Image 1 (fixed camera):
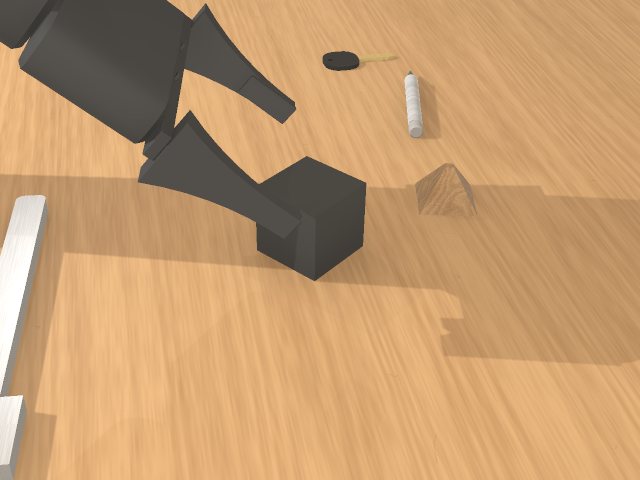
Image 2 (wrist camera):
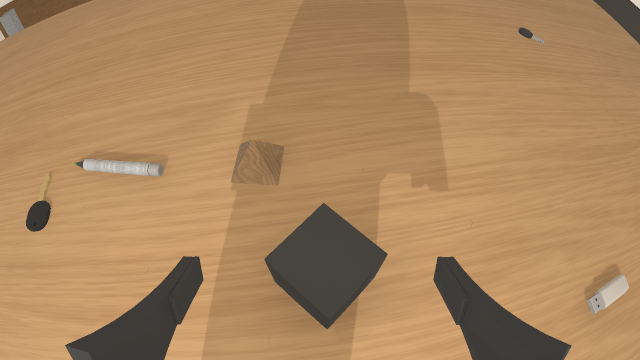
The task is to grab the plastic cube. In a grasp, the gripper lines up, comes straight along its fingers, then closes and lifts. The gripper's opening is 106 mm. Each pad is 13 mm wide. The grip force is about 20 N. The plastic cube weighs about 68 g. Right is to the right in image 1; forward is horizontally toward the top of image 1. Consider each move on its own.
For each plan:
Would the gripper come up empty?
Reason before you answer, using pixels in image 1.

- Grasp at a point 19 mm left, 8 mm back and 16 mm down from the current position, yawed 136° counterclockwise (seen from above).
Open fingertips: [182, 242] and [321, 161]
Their height above the table: 36 mm
Way in: clear.
The fingers overlap it by 18 mm from their tips.
Width at the pads: 43 mm
Once gripped, the pads press on it head-on.
Weight: about 68 g
Center of mass: [310, 217]
The pads can hold that.
Answer: No.

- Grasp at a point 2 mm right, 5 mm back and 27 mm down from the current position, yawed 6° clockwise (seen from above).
Open fingertips: [287, 272] and [302, 161]
Their height above the table: 25 mm
Way in: clear.
The fingers overlap it by 27 mm from their tips.
They meet a corner or a slope.
That's too steep for friction to hold.
Answer: Yes.

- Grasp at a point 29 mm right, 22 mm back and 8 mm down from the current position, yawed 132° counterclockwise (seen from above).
Open fingertips: [270, 243] and [412, 164]
Their height above the table: 45 mm
Way in: clear.
Between the pads: nothing. They close 4 mm short of it.
Answer: Yes.

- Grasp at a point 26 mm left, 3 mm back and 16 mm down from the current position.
Open fingertips: [244, 143] and [240, 252]
Their height above the table: 37 mm
Way in: clear.
Between the pads: nothing. They close 4 mm short of it.
Answer: Yes.
